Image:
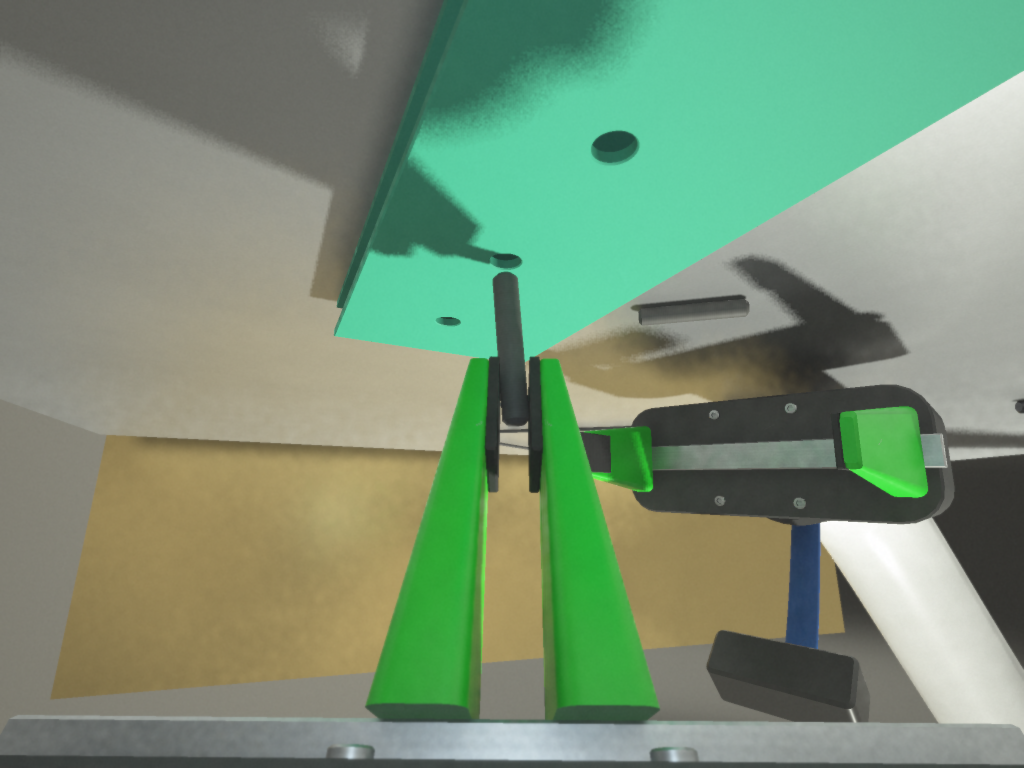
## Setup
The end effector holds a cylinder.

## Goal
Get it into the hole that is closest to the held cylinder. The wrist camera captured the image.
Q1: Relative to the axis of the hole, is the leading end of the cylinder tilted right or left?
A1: left
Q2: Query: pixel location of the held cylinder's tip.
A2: (504, 275)
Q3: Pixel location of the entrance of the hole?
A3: (505, 261)
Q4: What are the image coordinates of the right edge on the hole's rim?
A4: (521, 262)
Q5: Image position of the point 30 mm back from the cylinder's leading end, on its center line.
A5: (514, 397)
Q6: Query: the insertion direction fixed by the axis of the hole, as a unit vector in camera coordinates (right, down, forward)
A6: [0.01, -0.97, 0.26]
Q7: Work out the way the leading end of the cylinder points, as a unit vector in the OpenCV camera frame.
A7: [-0.07, -0.96, 0.26]
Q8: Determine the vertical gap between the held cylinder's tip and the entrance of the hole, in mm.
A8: 4 mm
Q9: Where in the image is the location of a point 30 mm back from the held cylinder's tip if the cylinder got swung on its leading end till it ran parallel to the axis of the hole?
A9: (503, 397)
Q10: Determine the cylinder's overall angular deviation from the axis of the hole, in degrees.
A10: 5°
